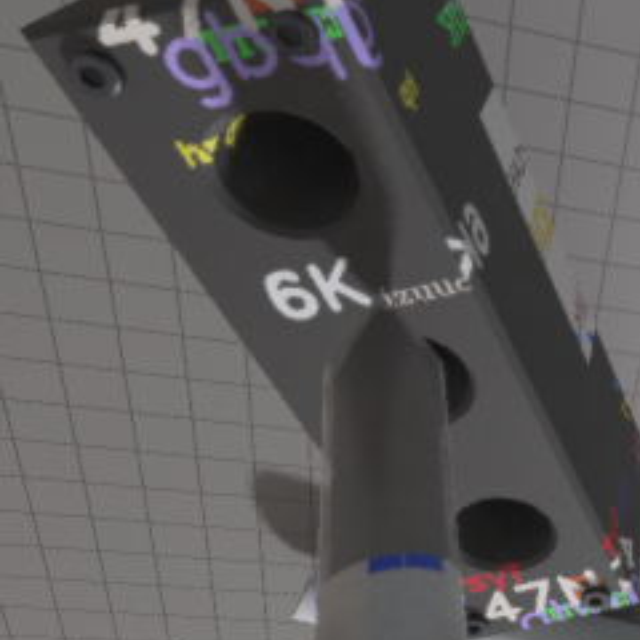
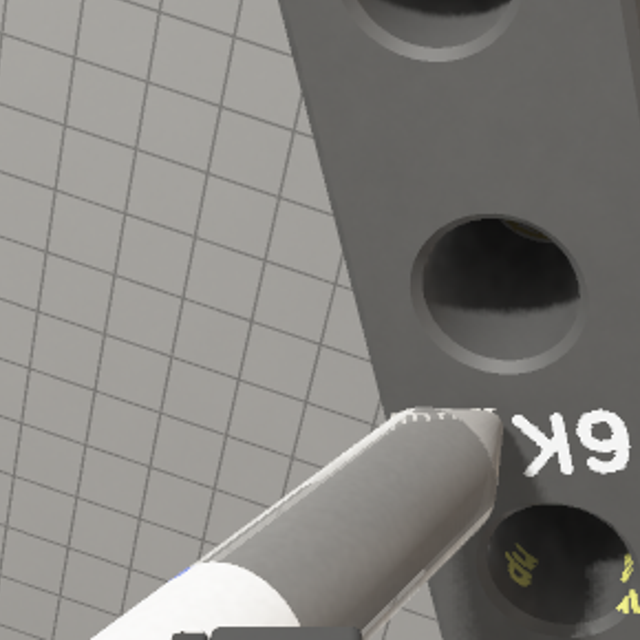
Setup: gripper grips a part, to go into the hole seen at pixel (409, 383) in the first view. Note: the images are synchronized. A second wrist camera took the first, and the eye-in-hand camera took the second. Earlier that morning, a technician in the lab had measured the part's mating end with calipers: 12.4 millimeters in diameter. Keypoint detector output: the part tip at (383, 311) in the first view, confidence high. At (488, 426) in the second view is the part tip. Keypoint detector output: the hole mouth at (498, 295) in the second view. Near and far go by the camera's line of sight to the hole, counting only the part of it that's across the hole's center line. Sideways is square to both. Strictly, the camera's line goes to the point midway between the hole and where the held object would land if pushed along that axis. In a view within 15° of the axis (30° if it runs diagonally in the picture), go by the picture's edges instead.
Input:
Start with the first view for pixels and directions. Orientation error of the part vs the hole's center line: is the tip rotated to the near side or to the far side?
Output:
Near side
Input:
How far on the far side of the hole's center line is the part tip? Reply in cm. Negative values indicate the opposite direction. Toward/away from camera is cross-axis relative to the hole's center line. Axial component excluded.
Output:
-1.16
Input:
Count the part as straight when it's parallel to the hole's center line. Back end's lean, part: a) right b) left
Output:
a
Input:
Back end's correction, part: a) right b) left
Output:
b
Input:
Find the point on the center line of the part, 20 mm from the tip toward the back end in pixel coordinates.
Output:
(387, 433)
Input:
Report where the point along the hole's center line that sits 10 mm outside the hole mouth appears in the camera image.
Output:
(388, 433)
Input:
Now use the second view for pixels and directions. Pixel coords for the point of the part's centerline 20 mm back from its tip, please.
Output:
(382, 518)
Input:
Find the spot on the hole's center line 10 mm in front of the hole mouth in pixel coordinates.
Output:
(474, 351)
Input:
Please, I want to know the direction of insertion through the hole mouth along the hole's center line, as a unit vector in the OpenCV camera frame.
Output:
[0.14, -0.36, 0.92]
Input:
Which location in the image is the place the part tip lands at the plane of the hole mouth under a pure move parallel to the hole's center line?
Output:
(493, 414)
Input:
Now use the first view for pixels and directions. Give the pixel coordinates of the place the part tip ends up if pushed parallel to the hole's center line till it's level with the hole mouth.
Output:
(388, 302)
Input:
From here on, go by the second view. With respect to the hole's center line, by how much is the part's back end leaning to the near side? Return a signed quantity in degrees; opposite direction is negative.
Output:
6
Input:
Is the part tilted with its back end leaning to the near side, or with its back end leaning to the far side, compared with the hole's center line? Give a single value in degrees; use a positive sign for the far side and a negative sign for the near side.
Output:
-6
